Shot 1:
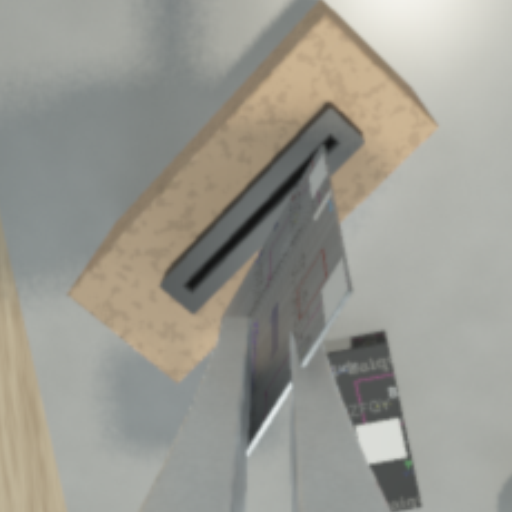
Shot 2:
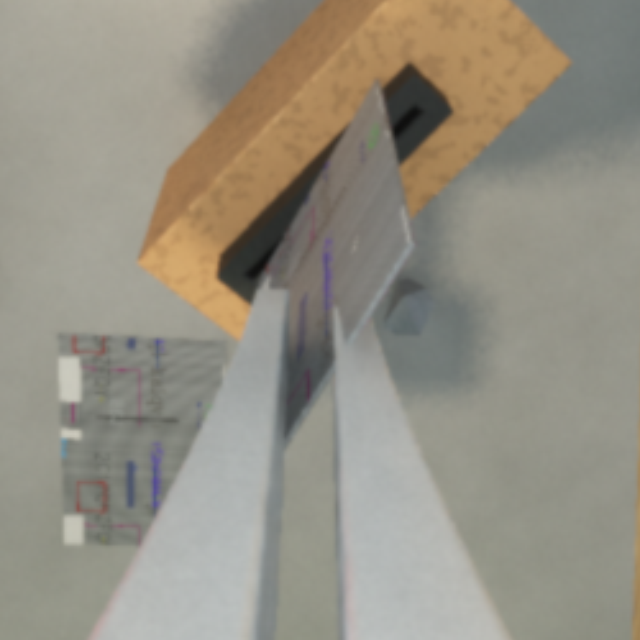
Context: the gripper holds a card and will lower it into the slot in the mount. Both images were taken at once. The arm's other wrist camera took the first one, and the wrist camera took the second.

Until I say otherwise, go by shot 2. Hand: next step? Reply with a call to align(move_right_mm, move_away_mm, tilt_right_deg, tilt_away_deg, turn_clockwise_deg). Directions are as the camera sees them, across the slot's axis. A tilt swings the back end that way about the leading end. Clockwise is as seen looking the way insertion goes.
align(2.9, 4.4, 2, 2, 14)
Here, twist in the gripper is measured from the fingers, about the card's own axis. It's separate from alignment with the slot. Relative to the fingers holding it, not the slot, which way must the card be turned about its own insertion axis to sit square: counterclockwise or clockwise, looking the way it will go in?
Counterclockwise
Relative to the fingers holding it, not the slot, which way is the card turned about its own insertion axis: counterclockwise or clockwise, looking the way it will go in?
Clockwise
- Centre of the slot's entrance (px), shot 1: (258, 216)
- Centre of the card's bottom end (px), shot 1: (271, 234)
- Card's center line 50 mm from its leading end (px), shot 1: (268, 323)
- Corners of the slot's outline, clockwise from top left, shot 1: (330, 136), (336, 142), (191, 290), (185, 285)
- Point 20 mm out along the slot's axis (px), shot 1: (253, 243)
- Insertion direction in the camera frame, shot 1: [0.02, -0.34, 0.94]
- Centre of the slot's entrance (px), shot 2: (331, 197)
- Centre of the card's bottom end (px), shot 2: (316, 184)
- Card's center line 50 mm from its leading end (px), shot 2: (315, 284)
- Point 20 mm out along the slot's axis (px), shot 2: (334, 234)
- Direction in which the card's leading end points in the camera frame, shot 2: [-0.01, -0.37, 0.93]
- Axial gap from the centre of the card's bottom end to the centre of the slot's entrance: 2.4 mm
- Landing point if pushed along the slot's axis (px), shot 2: (316, 180)
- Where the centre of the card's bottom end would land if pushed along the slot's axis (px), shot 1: (271, 231)
